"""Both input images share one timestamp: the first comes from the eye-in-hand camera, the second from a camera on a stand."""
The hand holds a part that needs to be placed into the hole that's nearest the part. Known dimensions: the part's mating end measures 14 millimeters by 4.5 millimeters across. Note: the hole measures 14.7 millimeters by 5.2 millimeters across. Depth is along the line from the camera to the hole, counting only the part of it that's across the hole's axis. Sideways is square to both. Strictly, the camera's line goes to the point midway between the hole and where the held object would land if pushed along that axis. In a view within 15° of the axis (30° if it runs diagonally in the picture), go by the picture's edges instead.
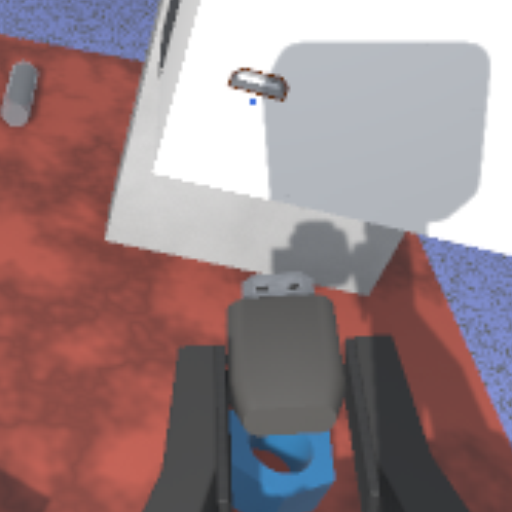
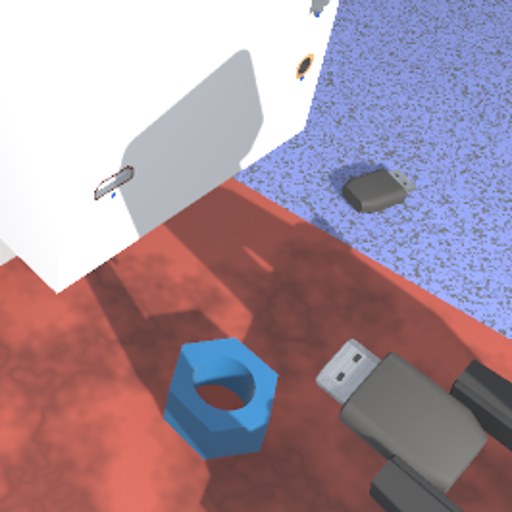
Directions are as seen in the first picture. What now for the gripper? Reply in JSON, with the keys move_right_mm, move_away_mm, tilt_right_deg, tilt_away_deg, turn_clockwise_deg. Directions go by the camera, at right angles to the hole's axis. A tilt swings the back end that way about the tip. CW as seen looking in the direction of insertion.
{"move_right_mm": -0.1, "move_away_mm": 0.3, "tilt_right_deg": 0, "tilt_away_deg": 0, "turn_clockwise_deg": 20}
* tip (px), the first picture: (277, 281)
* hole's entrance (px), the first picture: (259, 83)
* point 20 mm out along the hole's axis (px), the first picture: (262, 124)
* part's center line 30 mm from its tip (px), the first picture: (287, 397)
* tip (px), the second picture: (333, 358)
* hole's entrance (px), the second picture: (114, 181)
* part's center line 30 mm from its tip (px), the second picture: (445, 448)
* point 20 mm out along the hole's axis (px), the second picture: (162, 221)
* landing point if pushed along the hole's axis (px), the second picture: (113, 181)
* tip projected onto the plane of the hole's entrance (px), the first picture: (259, 82)
